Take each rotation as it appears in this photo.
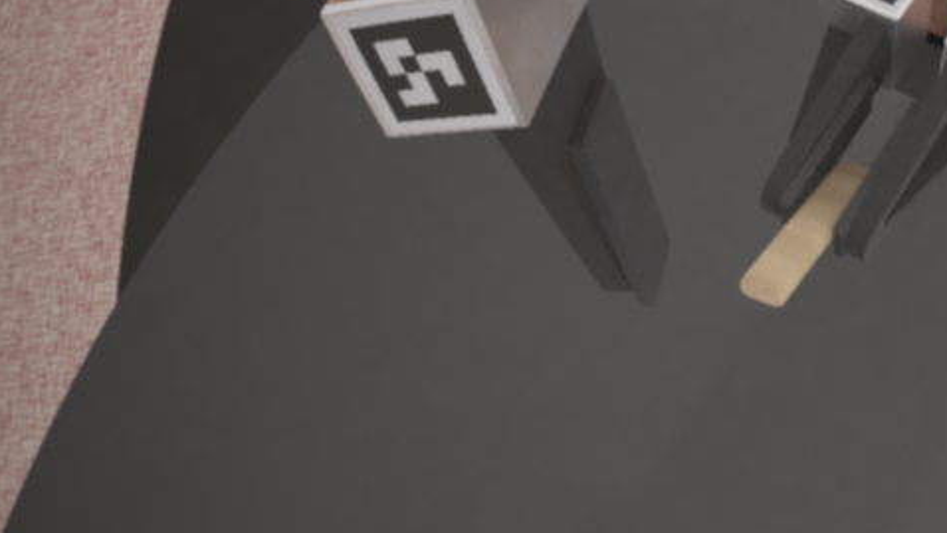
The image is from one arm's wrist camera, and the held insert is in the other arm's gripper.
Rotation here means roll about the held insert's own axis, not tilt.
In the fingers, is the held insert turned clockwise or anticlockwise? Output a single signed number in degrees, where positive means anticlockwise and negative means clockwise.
10
